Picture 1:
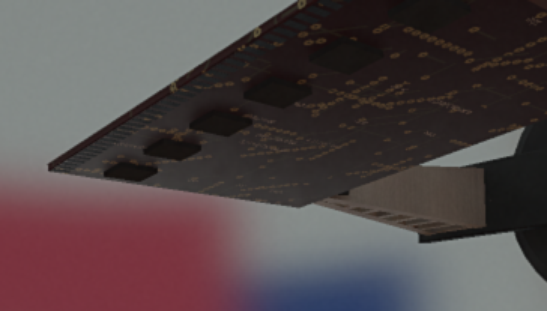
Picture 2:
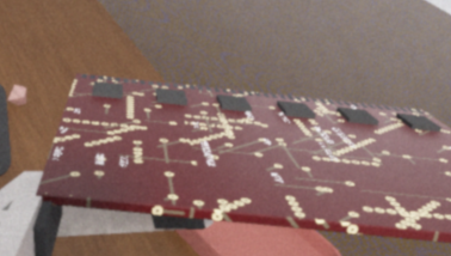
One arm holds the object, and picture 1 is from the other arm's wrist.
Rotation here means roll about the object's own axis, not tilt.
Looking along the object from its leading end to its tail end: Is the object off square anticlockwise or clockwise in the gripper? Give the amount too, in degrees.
Anticlockwise, 6 degrees
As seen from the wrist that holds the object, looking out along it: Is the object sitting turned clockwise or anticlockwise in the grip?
Clockwise
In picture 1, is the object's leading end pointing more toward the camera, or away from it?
Toward
